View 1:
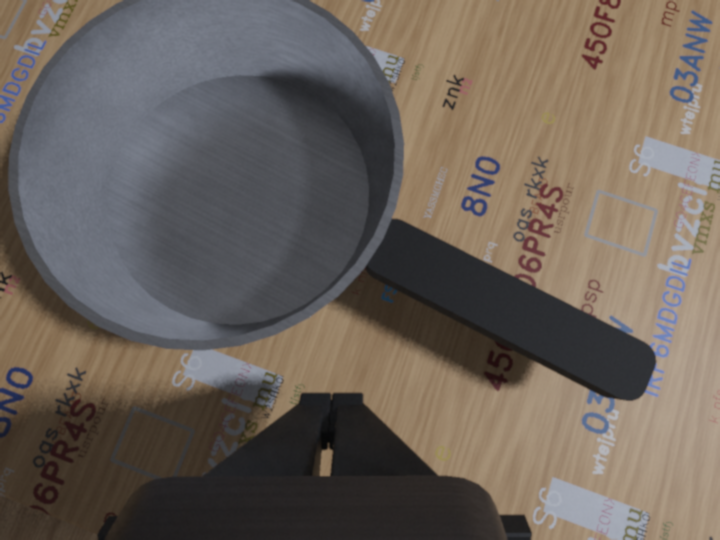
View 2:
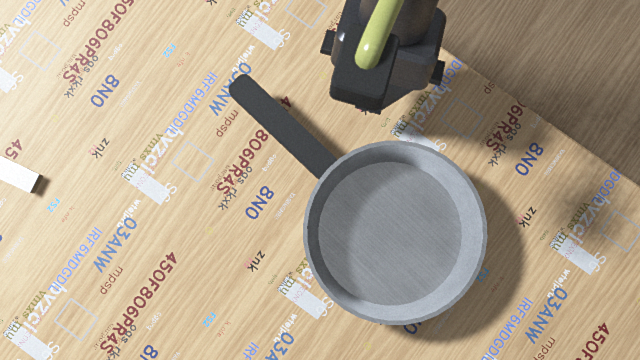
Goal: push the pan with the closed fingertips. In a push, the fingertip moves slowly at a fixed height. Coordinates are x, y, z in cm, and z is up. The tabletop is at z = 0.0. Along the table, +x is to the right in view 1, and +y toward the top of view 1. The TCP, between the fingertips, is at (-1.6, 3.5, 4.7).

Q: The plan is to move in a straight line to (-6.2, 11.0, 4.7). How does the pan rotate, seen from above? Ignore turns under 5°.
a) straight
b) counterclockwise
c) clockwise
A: c

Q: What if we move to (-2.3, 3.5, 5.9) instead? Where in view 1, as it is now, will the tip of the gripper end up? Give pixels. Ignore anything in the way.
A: (308, 403)

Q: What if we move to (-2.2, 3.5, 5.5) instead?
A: (312, 402)
